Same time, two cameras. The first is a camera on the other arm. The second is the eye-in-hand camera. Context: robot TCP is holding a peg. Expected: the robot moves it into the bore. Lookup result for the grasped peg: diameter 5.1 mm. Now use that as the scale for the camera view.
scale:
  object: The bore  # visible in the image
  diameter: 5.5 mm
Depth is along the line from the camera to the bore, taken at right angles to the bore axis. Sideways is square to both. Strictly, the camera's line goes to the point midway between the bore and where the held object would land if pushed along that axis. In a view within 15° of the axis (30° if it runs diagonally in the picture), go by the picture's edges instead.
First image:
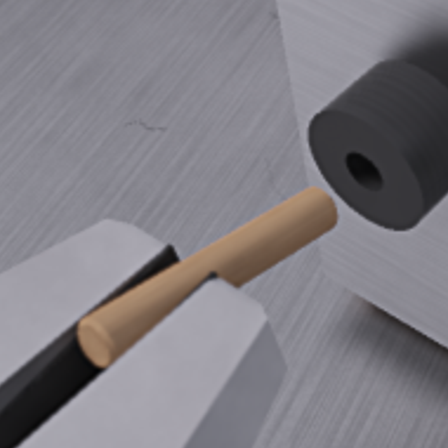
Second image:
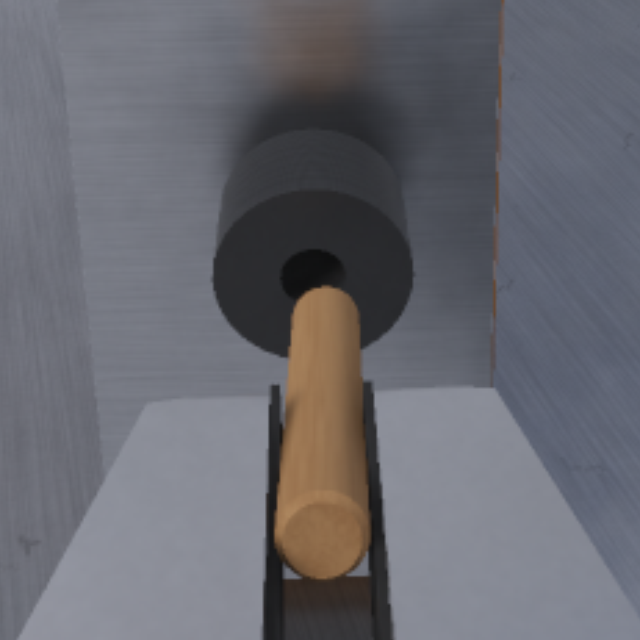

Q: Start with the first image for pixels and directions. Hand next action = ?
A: Tilt the peg's back end 9.0° toward the bottom of the picture and 11.4° to the far side, pivoting on its tip. Move the peg 2.1 mm to the far side. Then guide it straight in.
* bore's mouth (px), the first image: [364, 171]
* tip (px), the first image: [322, 206]
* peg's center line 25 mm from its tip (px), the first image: [137, 319]
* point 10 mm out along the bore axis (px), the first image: [304, 226]
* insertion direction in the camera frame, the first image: [0.60, -0.58, 0.56]
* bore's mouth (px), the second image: [313, 277]
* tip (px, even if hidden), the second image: [325, 317]
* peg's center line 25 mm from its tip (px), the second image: [323, 490]
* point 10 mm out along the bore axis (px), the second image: [314, 355]
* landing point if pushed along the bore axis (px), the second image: [324, 258]
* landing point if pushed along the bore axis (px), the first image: [369, 163]
